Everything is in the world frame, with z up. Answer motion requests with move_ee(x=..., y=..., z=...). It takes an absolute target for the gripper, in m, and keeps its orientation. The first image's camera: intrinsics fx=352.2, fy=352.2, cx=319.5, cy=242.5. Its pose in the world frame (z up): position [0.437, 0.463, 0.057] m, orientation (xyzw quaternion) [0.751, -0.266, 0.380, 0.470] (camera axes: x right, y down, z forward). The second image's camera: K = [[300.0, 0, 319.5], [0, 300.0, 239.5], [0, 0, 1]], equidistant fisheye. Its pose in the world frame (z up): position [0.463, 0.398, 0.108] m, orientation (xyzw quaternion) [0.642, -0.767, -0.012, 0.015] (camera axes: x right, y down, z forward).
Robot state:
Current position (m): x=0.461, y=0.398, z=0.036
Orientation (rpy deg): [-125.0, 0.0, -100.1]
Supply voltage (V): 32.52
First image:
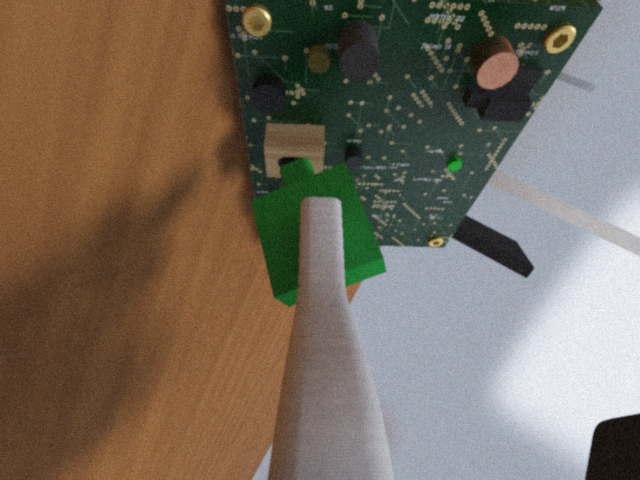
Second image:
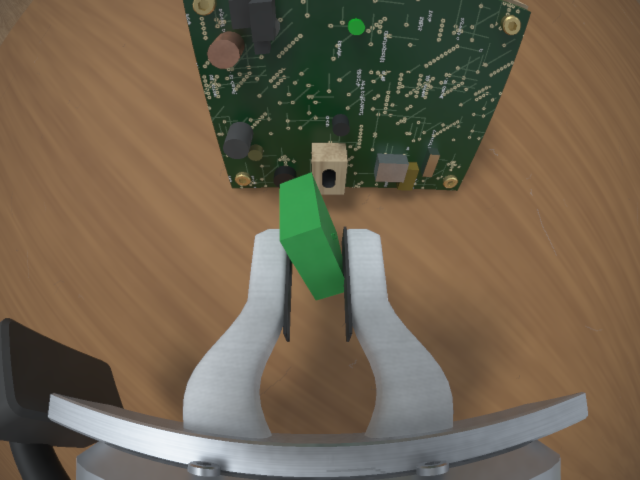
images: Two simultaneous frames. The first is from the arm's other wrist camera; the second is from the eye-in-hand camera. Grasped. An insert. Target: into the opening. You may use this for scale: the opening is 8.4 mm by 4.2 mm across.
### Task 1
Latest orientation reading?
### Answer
[-125.0, 0.0, -100.1]
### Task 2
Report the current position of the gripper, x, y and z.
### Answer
x=0.461, y=0.398, z=0.036
